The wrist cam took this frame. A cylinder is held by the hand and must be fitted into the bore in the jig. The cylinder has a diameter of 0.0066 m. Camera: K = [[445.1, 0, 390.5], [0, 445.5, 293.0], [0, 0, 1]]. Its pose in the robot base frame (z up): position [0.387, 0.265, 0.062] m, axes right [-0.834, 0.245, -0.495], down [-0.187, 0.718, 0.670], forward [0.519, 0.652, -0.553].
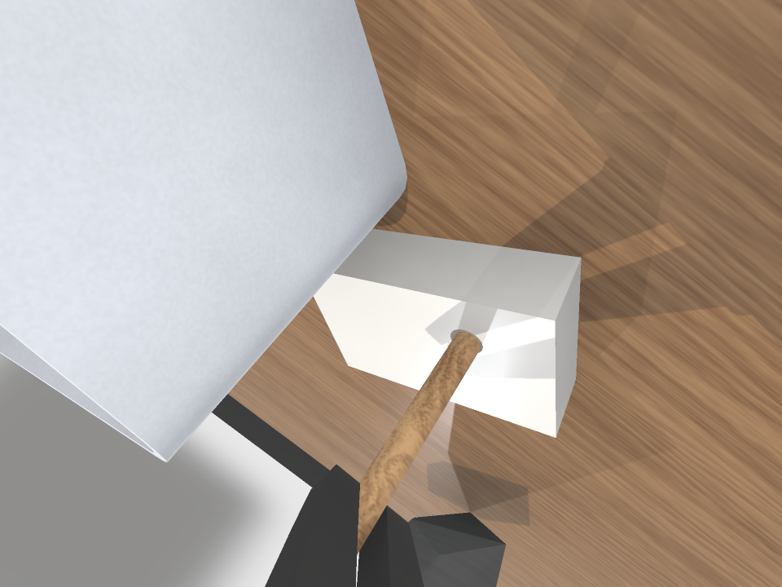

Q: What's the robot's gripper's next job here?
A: Tilt the cylinder's tail end 3° right, pivoting on its tip. Shift the cylinder 0.8 mm to the far side. Then slide it straight in.

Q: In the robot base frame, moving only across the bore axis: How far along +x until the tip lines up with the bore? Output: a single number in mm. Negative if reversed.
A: 0.7

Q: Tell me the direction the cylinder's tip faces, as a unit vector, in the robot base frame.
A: [-0.05, 0.01, -1.00]

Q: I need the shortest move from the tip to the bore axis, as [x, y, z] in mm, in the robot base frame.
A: [0.7, 0.6, 0.0]

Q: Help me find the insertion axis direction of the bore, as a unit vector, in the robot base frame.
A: [0.00, 0.00, -1.00]
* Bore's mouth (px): [466, 341]
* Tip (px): [468, 341]
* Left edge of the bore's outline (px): [450, 333]
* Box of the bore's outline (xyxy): [450, 329, 482, 353]
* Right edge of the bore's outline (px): [482, 350]
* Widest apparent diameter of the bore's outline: 36 px
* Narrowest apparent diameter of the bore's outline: 19 px
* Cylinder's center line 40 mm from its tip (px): [373, 492]
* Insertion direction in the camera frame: [0.50, -0.67, 0.55]
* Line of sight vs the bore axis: 56°

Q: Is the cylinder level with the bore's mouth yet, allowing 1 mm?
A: Yes
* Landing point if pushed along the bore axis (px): [468, 340]
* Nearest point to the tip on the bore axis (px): [465, 342]
